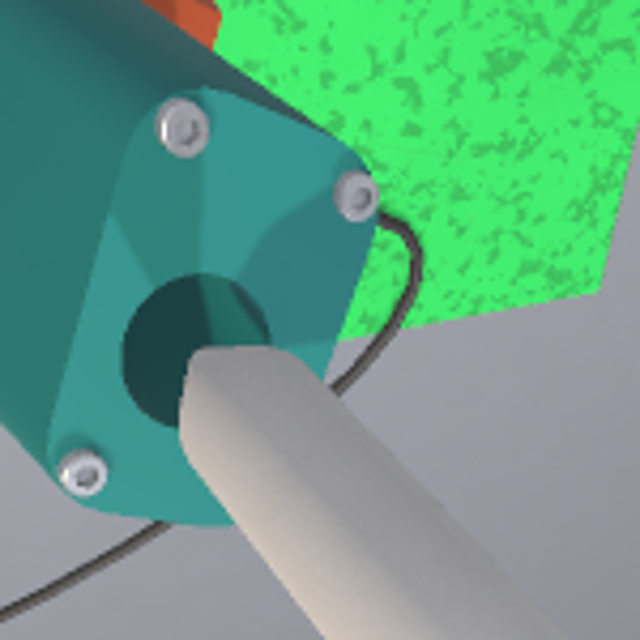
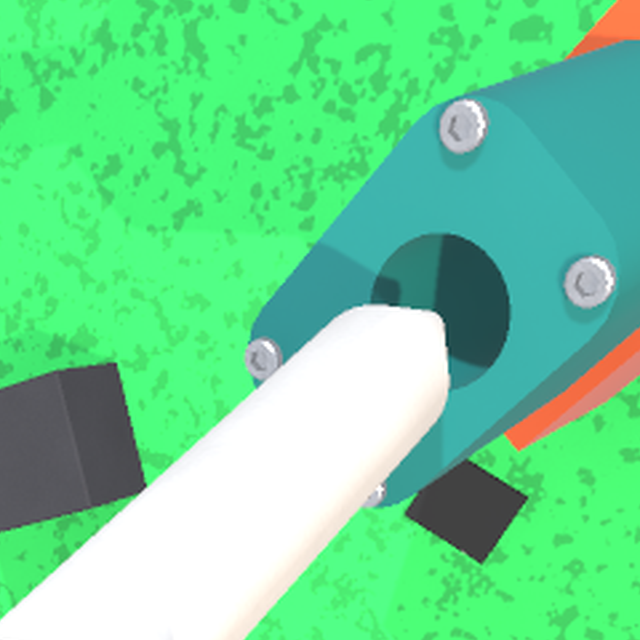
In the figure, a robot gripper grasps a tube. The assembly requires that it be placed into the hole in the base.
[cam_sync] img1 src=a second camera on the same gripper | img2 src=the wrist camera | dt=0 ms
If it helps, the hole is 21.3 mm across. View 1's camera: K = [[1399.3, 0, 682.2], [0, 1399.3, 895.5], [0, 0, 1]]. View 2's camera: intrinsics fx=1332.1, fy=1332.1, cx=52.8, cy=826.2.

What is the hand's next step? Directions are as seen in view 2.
Swing the tube's tail end 9° toward the top of the picture and 3° away from the viewer, pivoting on its tip. Move the tube 1.0 mm toward the top of the picture. Then slide it straight in.
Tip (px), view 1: (207, 365)
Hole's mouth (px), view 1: (198, 354)
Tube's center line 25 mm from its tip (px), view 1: (279, 450)
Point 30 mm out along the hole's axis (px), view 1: (318, 463)
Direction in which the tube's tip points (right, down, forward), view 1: [-0.54, -0.62, 0.56]
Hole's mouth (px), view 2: (437, 314)
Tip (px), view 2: (427, 328)
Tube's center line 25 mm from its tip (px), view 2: (352, 403)
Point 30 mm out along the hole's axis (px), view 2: (324, 374)
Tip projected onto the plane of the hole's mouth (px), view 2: (441, 320)
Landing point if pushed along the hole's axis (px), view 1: (191, 351)
